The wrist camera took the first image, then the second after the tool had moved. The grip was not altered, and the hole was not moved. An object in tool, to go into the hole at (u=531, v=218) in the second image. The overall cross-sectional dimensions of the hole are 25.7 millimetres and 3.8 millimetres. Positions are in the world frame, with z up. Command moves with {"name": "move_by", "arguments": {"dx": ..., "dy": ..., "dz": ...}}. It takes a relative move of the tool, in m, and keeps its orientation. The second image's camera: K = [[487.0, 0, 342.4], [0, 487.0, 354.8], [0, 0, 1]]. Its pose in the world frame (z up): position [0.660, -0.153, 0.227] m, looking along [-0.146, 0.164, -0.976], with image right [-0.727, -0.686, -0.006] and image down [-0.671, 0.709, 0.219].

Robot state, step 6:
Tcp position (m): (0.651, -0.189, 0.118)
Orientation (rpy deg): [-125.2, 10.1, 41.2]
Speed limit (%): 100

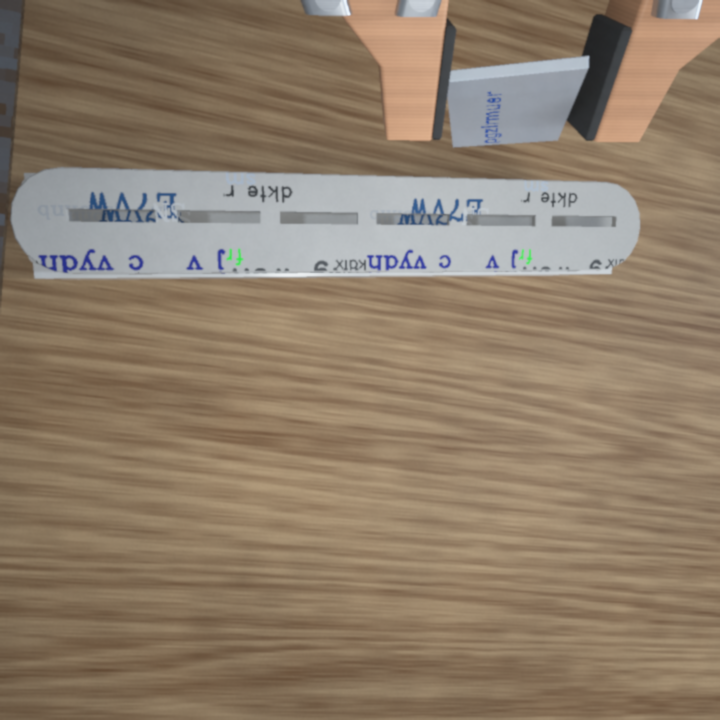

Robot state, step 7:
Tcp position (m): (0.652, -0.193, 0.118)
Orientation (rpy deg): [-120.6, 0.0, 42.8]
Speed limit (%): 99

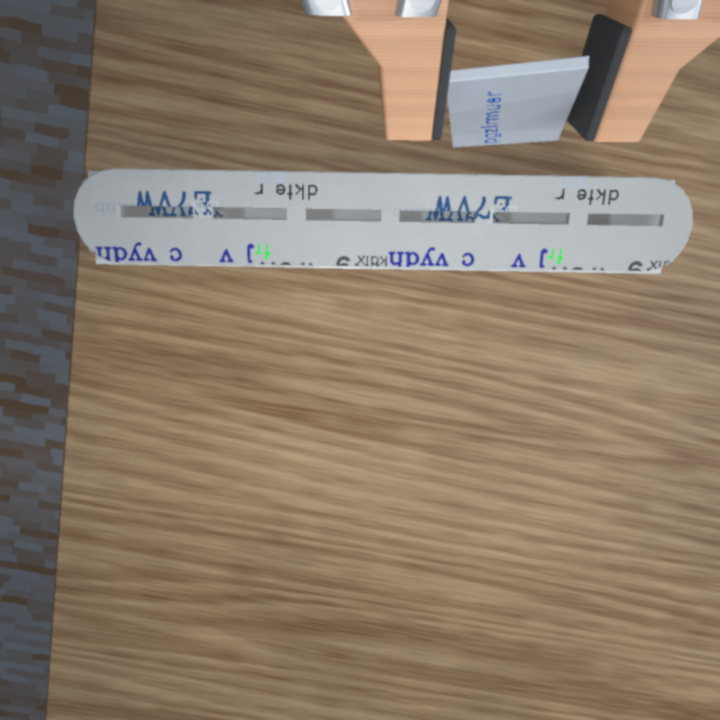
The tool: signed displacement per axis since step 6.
(0.001, -0.004, 0.000)
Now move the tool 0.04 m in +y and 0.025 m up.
{"name": "move_by", "arguments": {"dx": 0.000, "dy": 0.040, "dz": 0.025}}
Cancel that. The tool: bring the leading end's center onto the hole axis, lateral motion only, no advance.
{"name": "move_by", "arguments": {"dx": -0.029, "dy": -0.006, "dz": 0.000}}
